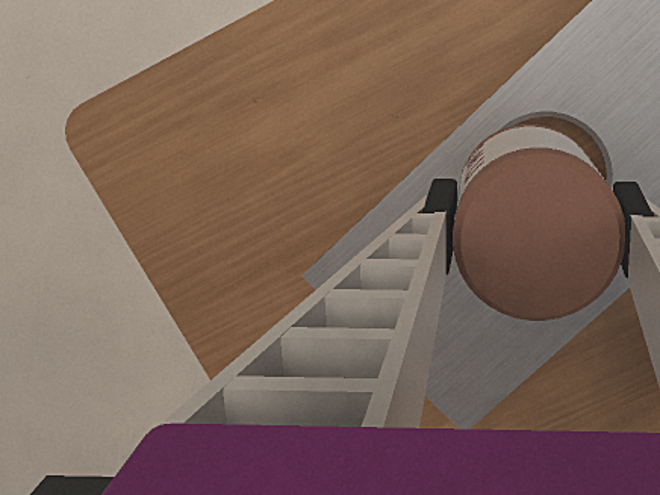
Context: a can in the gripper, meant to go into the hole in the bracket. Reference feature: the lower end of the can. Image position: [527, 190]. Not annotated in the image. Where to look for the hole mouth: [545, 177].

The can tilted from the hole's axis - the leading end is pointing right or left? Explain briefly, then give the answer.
Leading end at [527, 190]
30 mm back along its center line: [535, 221]
If it were straight, that would be at [530, 221]
The difference has a component of 5.2 px right
At about 3.81 px/mm, that's 5.2 / 3.81 = 1.4 mm
Its back end leans asin(1.4 / 30) = 3° that way, so its leading end points left
=> left
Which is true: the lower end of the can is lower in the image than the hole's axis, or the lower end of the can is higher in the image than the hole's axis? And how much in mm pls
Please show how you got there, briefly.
Leading end at [527, 190], hole at [545, 177]
Gap along the axis ≈ 29.9 mm
Pushed straight in, it lands at [525, 167]
Its miss has a component of 10.5 px toward the top of the picture
Scale that way ≈ 2.74 px/mm
Offset = 10.5 / 2.74 = 3.8 mm
=> higher, 3.8 mm
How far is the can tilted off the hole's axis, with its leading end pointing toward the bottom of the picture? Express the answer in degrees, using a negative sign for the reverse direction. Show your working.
Leading end at [527, 190]
30 mm back along its center line: [535, 221]
If it were straight, that would be at [530, 221]
The difference has a component of 0.1 px toward the bottom of the picture
At about 3.68 px/mm, that's 0.1 / 3.68 = 0.0 mm
Its back end leans asin(0.0 / 30) = 0° that way
=> 0
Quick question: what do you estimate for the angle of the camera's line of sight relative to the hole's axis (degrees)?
15°
